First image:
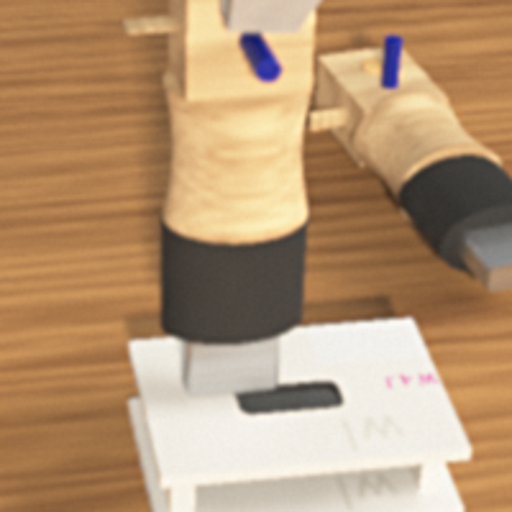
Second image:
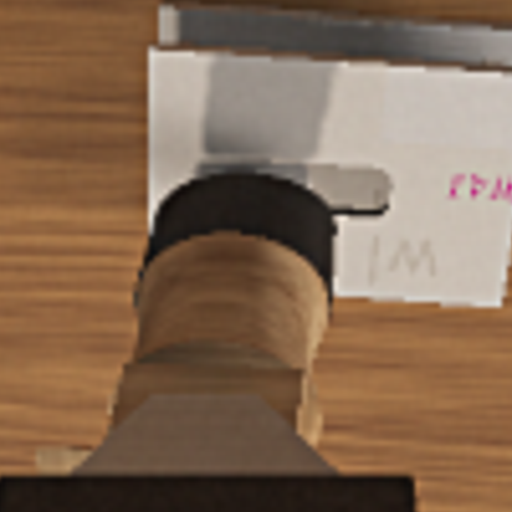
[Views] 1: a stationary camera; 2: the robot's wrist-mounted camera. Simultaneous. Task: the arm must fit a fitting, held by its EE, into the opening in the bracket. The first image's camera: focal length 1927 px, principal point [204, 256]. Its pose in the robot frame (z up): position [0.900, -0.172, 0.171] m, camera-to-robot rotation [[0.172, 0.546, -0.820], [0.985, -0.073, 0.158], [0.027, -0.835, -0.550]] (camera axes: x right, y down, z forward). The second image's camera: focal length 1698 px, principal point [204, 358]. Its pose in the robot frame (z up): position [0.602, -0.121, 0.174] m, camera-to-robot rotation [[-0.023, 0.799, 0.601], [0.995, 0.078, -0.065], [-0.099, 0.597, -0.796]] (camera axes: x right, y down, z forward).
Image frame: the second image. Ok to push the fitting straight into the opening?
Not yet. Tilt the fitting's back end 4° further from the camera, pivoting on its leading end. Twist it 3° clockwise, as seen from its back end. Move the fitting 8 mm to the right and 1 mm further from the camera. Then push it straight in.
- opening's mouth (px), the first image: [289, 397]
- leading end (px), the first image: [229, 384]
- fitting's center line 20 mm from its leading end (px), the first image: [233, 255]
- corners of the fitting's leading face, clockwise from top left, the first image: [182, 380], [269, 370], [277, 388], [189, 398]
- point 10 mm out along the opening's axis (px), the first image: [293, 337]
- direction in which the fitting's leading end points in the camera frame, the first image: [-0.02, 0.87, 0.50]
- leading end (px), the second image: [251, 180]
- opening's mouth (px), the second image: [324, 189]
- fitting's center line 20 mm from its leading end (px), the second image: [237, 272]
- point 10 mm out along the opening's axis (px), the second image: [320, 238]
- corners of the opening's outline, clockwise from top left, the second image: [259, 159], [392, 169], [387, 219], [257, 209]
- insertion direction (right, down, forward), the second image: [0.10, -0.60, 0.80]
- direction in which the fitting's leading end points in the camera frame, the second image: [0.10, -0.55, 0.83]
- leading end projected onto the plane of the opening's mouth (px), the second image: [253, 171]
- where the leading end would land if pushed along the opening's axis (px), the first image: [229, 395]
